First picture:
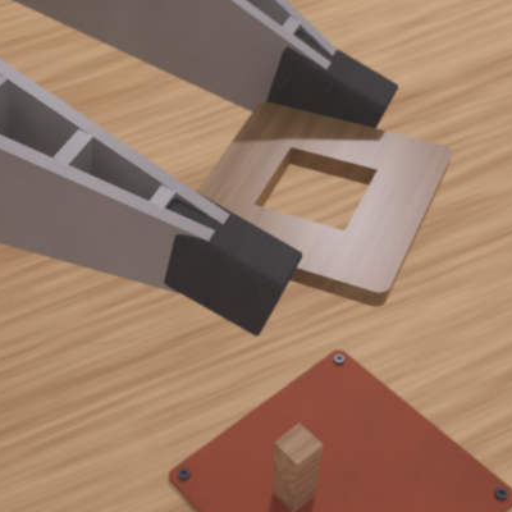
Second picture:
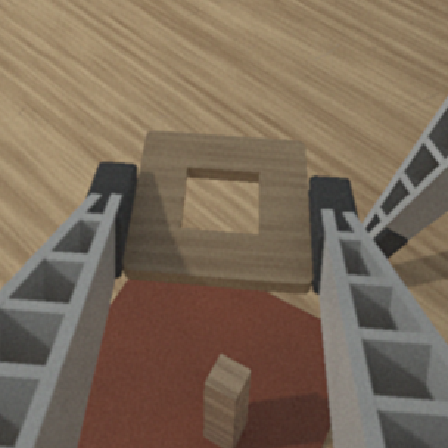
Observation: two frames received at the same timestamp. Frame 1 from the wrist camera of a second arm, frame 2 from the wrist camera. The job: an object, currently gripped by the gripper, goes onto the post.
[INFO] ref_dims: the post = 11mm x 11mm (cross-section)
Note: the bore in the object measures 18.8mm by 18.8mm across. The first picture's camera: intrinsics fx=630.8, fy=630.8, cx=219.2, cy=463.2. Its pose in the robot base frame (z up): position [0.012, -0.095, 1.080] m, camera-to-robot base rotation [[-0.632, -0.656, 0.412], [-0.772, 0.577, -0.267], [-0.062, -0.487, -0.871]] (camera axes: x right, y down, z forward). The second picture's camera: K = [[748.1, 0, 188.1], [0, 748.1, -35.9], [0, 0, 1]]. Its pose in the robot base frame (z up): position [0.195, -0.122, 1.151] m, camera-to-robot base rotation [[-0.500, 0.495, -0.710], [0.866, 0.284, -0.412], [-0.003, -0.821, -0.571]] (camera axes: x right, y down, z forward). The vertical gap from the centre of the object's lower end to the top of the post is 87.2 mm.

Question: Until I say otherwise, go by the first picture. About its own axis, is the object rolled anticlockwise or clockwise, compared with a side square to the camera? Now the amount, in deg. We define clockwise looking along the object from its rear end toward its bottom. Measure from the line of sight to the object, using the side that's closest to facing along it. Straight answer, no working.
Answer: Clockwise, 17.4°
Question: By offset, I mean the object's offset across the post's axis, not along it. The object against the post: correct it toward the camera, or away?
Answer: toward the camera
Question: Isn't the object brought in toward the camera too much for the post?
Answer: No
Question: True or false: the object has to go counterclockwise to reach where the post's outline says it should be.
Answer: False.
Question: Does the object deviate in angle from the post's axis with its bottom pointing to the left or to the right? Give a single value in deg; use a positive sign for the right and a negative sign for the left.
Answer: -1.1
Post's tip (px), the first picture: [298, 443]
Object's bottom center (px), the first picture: [314, 203]
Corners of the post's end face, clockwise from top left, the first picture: [274, 442], [299, 422], [323, 444], [297, 464]
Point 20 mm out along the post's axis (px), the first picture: [301, 408]
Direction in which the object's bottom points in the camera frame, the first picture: [0.05, 0.47, 0.88]
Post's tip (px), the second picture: [227, 376]
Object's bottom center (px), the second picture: [221, 209]
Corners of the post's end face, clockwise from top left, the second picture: [220, 353], [250, 370], [235, 401], [204, 383]
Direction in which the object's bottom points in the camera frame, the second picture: [-0.01, 0.83, 0.55]
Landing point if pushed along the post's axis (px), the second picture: [215, 383]
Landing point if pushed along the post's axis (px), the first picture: [296, 431]
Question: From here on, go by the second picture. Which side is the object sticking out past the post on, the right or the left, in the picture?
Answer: left
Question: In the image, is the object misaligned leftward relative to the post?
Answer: Yes
